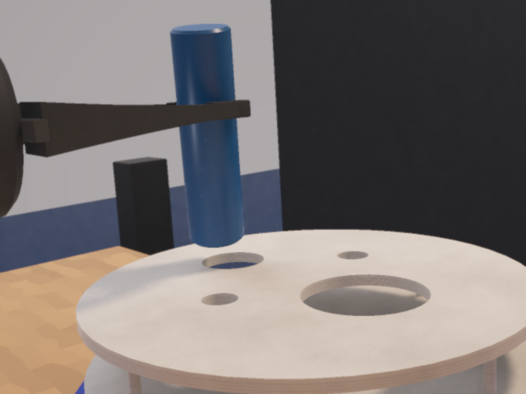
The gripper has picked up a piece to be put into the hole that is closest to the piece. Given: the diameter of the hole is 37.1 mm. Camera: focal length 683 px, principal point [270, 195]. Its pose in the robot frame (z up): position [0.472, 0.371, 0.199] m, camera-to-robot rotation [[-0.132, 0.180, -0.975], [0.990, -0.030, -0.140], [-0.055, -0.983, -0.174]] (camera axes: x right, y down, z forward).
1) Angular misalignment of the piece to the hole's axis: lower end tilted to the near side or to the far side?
far side
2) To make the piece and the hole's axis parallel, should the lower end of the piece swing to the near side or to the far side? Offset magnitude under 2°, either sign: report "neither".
near side
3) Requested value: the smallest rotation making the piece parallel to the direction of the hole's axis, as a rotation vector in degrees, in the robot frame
[2, -10, 0]
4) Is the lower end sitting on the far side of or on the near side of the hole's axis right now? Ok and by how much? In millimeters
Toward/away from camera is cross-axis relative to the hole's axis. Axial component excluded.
Hard to tell from this view: probably between 6 mm to the near side and 4 mm to the far side. I'd look again from closer, or from another side.
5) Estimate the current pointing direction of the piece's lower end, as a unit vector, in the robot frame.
[-0.18, -0.03, -0.98]
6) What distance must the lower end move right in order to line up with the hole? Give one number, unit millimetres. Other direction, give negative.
8
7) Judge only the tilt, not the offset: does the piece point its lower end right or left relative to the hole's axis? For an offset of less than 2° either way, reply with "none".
none
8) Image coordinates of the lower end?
[217, 237]
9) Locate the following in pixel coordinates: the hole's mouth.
[233, 260]
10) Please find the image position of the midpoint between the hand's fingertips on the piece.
[224, 108]
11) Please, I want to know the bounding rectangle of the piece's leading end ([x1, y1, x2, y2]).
[192, 227, 241, 247]
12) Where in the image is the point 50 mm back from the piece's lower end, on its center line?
[210, 155]
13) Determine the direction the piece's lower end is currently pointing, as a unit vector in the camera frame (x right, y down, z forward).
[0.05, 0.93, 0.35]
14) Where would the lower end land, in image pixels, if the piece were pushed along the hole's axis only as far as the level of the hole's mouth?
[219, 263]
